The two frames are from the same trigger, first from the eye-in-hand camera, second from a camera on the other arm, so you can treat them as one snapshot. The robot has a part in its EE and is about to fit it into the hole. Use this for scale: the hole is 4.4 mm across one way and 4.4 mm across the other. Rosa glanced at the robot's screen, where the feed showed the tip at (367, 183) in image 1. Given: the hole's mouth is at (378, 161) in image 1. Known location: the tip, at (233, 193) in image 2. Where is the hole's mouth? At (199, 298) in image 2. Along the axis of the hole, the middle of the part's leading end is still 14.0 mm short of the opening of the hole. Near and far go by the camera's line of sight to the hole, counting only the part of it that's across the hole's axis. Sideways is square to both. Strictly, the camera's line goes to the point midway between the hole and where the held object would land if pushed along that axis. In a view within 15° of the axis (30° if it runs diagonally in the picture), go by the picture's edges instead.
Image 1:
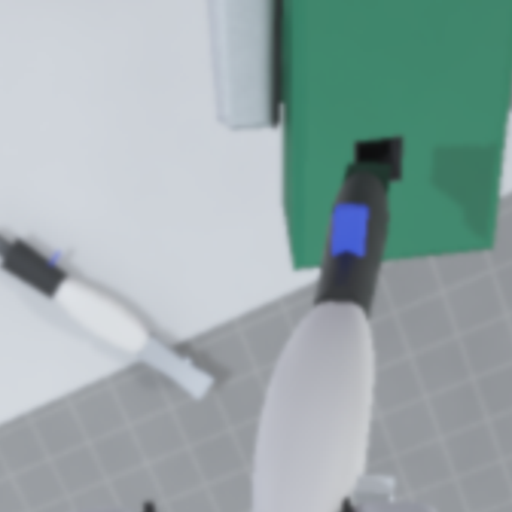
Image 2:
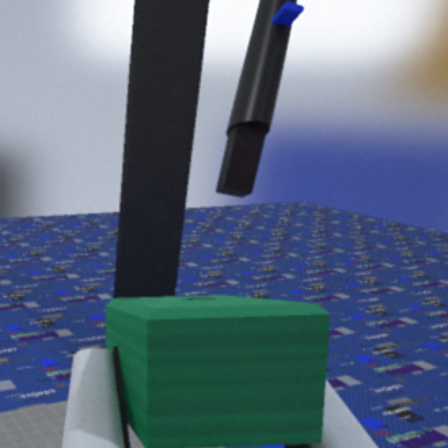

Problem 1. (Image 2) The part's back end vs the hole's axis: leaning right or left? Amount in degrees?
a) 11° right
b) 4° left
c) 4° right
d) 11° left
a

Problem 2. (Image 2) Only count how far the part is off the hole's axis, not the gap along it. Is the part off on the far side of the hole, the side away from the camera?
No

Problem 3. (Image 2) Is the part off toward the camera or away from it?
toward

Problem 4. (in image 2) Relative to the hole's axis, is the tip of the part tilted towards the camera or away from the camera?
Towards

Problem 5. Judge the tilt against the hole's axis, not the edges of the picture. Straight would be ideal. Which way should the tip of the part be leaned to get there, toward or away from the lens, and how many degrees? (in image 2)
Away from the lens, 4°
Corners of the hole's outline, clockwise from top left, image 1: (355, 142), (402, 136), (399, 179), (354, 185)
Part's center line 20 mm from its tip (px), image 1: (343, 300)
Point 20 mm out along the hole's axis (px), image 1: (406, 260)
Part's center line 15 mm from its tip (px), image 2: (261, 73)
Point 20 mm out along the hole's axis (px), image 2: (203, 153)
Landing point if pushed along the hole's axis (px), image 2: (229, 299)
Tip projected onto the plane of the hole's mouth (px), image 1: (350, 118)

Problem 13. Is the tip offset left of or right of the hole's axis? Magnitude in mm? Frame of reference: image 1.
1.4 mm left

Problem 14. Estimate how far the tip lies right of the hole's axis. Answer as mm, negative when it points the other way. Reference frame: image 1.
-1.4
